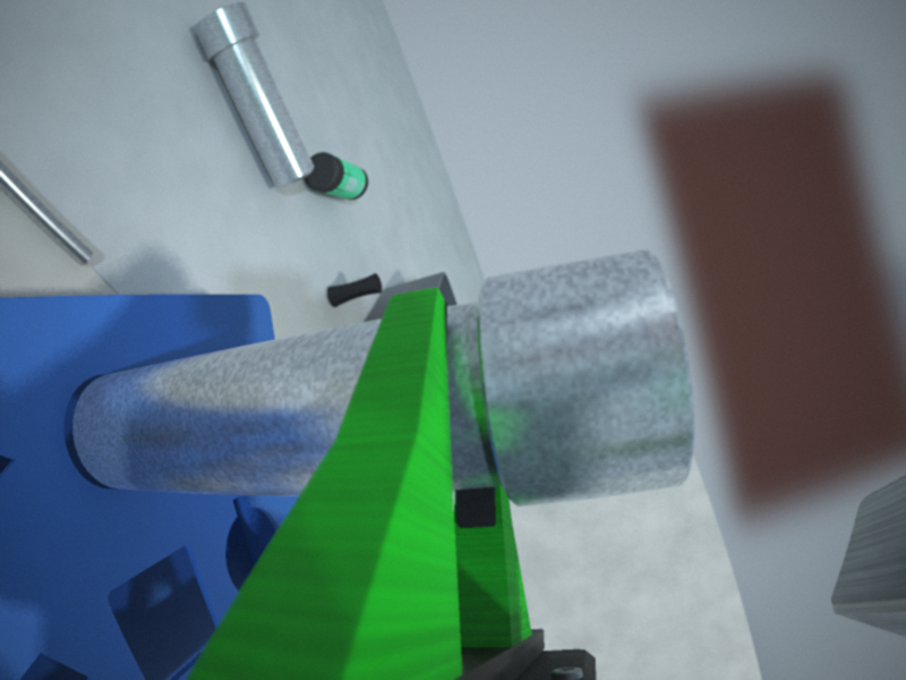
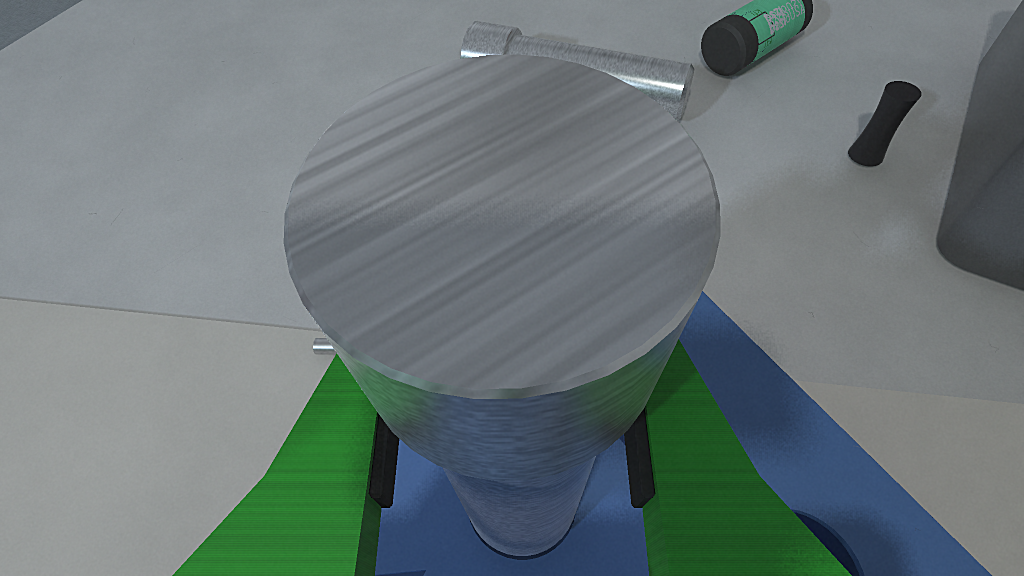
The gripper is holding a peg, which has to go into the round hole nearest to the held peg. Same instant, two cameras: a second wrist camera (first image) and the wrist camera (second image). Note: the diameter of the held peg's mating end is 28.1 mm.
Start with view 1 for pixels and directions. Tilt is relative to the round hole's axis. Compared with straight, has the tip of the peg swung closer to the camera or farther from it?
farther
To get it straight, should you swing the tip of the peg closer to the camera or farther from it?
closer
